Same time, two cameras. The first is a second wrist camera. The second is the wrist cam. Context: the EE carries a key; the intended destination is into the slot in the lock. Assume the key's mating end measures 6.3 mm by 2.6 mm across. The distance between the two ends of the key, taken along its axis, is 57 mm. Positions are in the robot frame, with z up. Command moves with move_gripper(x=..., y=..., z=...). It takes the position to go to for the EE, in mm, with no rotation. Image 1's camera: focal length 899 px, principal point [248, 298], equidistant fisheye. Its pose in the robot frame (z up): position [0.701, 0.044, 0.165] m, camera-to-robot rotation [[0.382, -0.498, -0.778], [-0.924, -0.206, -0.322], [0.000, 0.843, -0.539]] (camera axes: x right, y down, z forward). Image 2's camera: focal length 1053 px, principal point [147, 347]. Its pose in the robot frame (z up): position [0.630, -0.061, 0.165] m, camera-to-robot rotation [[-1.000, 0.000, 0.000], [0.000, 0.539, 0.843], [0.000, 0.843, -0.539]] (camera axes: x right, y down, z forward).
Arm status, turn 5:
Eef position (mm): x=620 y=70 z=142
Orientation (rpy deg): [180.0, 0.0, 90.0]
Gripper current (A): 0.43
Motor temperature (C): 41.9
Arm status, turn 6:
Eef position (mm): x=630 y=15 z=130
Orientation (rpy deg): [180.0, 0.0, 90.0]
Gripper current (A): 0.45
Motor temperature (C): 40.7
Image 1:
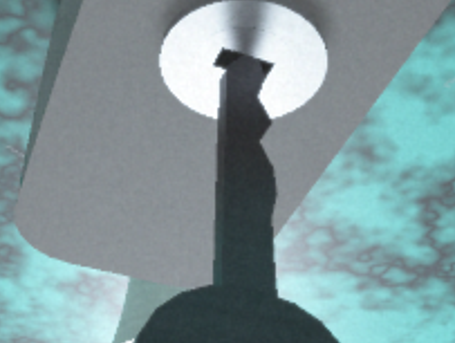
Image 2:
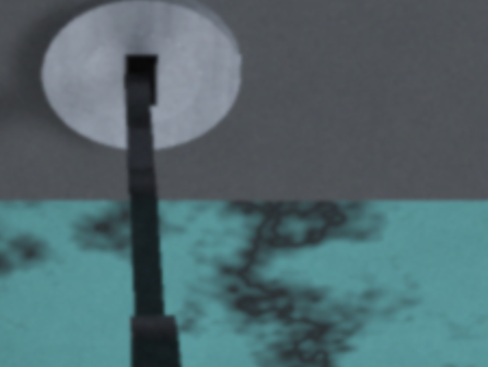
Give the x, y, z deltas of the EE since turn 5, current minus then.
x=10 y=-55 z=-12
